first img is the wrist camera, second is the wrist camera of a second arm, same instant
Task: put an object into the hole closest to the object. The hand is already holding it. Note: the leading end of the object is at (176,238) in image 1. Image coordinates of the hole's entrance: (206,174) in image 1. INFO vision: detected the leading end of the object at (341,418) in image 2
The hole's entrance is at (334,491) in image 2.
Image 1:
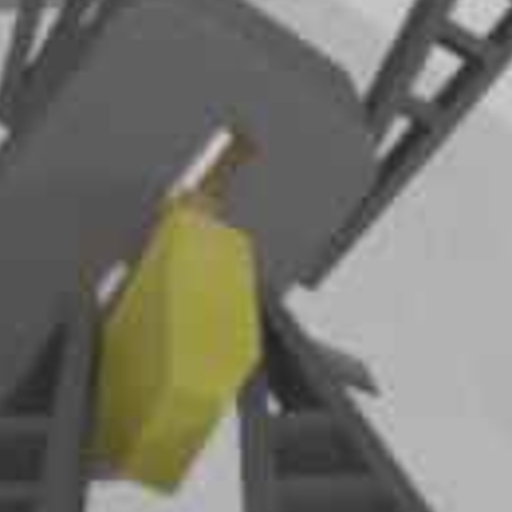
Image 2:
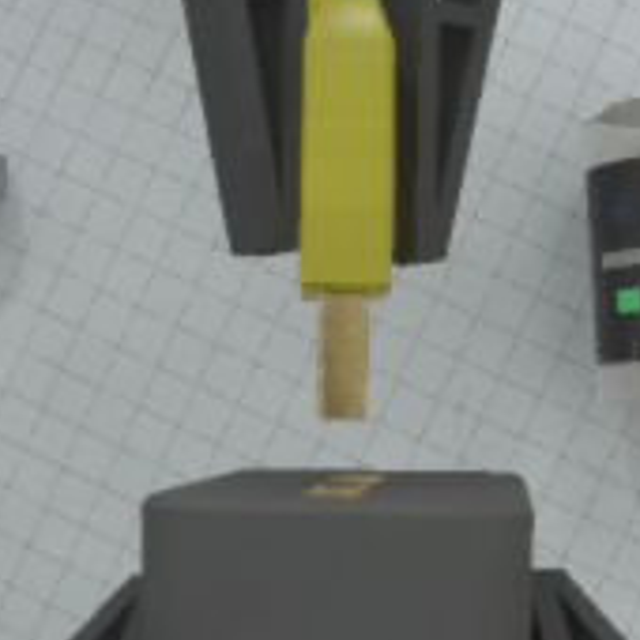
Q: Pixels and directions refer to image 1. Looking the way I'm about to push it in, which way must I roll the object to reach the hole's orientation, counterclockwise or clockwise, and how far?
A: Clockwise, 9°.
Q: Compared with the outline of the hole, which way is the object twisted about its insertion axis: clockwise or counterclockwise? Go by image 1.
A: It's twisted counterclockwise.
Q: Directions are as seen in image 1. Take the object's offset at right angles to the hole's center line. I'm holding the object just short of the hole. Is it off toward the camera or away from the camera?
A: It's off away from the camera.
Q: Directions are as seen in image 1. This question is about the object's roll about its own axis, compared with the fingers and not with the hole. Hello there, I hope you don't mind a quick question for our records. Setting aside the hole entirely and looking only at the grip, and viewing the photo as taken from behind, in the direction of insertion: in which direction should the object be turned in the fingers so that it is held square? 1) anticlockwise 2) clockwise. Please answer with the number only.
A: 1
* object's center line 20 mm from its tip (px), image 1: (174,322)
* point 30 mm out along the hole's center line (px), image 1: (208,292)
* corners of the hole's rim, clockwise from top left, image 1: (221,117), (259,143), (192,229), (154,205)
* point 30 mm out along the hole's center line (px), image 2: (339,172)
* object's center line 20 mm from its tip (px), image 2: (343,215)
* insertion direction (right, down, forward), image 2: [-0.01, 1.00, -0.04]
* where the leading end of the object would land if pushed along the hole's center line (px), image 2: (340,487)
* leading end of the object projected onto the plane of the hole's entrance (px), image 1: (177,214)
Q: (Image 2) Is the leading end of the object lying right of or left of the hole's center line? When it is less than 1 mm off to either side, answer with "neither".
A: neither
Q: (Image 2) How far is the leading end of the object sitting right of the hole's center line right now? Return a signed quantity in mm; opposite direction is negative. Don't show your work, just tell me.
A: 0.5
